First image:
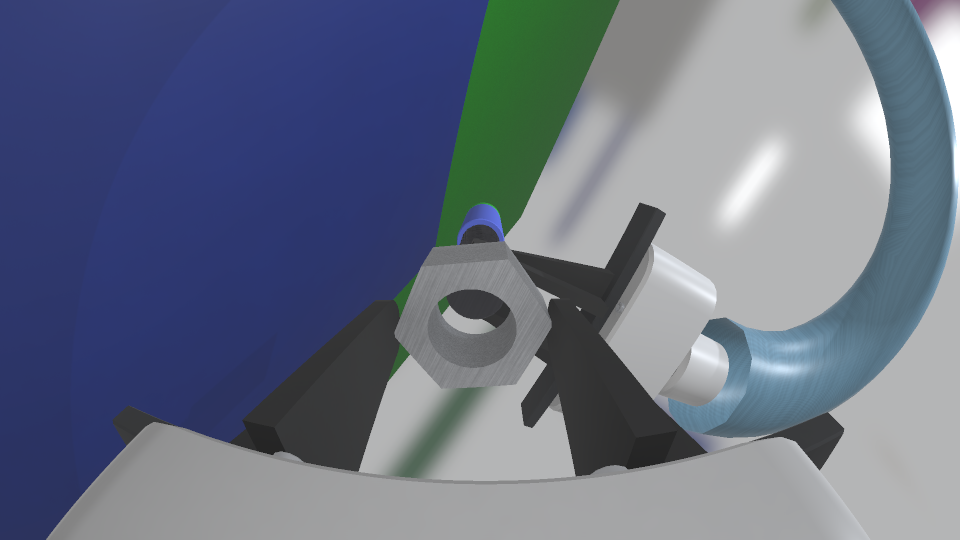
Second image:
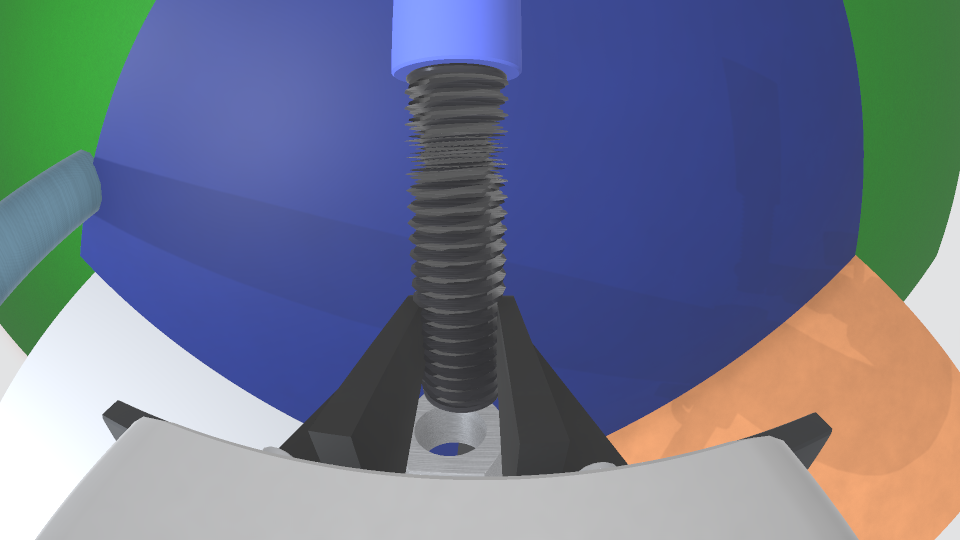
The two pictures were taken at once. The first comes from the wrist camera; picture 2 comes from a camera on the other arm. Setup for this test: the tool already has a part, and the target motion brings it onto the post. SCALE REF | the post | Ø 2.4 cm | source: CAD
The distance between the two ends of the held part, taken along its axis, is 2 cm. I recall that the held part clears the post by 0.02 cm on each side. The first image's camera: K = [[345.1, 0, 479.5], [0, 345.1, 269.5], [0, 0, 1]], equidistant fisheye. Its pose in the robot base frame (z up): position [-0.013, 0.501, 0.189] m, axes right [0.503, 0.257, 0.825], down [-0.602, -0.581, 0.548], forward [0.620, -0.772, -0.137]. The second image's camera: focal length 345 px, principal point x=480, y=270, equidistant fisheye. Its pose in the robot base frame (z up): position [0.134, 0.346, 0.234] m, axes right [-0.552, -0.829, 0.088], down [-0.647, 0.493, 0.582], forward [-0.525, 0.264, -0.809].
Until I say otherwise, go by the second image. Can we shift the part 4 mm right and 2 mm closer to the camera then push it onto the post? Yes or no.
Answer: Yes. It's already straight, so go ahead.
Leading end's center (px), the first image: x=474, y=301
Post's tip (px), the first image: x=475, y=293
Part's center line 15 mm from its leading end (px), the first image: x=472, y=322
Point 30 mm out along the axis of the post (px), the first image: x=471, y=329
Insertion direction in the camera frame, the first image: [0.03, -0.30, 0.95]
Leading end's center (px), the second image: x=450, y=429
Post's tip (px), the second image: x=462, y=388
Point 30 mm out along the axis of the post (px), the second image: x=464, y=452
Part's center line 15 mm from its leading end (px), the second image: x=452, y=456
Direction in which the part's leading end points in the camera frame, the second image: [0.00, -0.94, -0.33]
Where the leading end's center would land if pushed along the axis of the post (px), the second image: x=447, y=385
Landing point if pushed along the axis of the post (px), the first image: x=476, y=281
